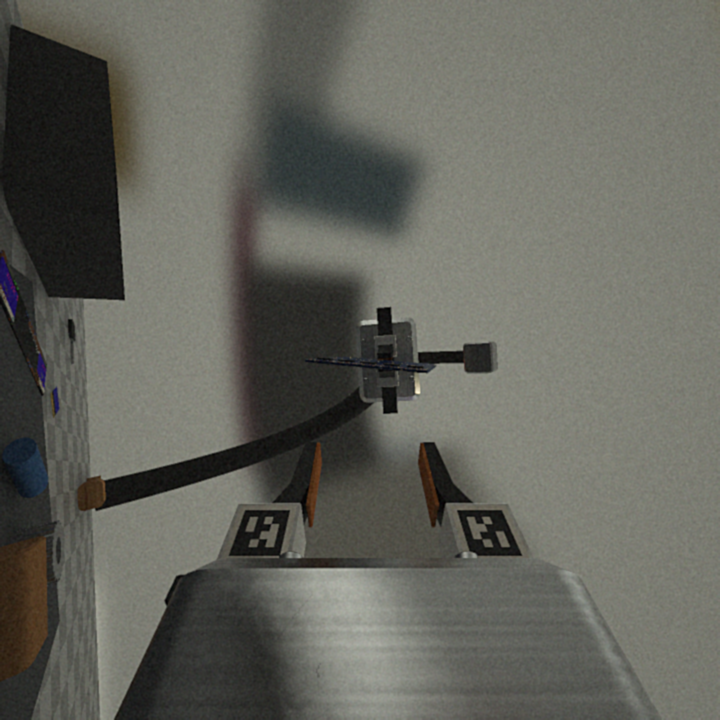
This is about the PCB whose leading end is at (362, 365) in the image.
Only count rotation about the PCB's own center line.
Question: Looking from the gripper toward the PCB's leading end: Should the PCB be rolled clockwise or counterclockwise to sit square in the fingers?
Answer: clockwise
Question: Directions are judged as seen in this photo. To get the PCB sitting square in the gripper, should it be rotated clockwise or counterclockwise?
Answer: counterclockwise
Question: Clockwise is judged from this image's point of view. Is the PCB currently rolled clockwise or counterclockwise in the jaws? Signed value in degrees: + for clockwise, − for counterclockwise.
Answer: 8.0
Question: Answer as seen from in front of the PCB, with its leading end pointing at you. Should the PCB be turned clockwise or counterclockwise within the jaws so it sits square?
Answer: counterclockwise
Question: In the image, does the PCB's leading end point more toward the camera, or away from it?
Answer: toward
